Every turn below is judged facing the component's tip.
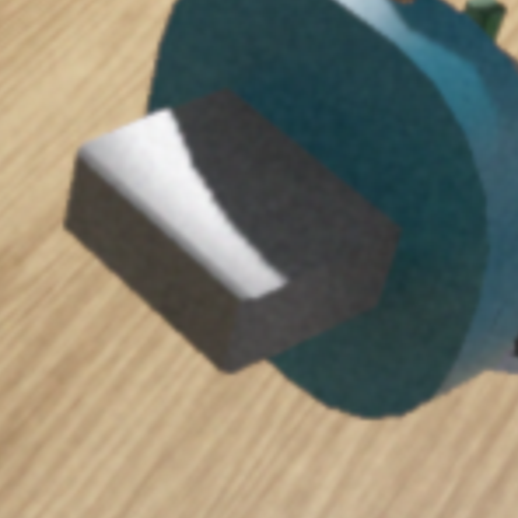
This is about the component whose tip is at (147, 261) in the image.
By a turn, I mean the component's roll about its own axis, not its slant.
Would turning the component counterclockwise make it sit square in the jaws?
yes
